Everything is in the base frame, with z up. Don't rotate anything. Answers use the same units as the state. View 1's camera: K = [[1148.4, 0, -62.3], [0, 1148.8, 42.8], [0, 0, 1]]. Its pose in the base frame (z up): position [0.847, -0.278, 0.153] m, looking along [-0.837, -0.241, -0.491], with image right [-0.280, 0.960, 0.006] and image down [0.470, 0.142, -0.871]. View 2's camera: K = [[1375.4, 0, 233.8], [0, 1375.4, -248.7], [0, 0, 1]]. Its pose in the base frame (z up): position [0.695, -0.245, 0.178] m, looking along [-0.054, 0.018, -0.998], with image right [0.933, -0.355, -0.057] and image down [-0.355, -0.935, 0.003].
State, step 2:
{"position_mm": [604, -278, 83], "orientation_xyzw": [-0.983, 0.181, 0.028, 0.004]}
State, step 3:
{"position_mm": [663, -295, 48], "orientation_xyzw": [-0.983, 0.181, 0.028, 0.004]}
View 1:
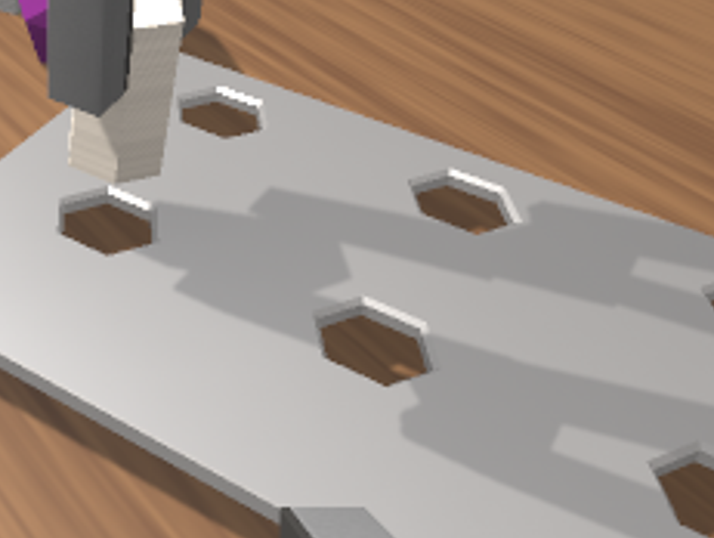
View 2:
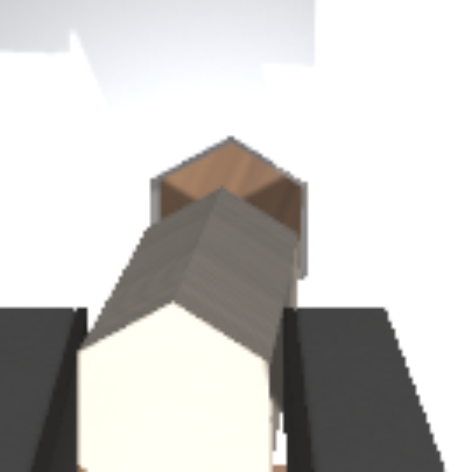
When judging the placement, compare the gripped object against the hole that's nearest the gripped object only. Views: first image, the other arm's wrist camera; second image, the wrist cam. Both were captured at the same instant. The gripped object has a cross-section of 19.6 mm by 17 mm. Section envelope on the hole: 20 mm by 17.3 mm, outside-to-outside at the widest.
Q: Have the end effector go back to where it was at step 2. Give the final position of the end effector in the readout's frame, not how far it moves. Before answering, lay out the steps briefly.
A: Now at [663, -295, 48]
Move by [-59, 17, 35]
x: 663 - 59 = 604
y: -295 + 17 = -278
z: 48 + 35 = 83
Final answer: [604, -278, 83]
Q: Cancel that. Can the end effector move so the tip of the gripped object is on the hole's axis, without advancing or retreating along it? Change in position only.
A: [0, 0, 0]
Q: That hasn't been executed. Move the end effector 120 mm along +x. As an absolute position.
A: [783, -295, 48]
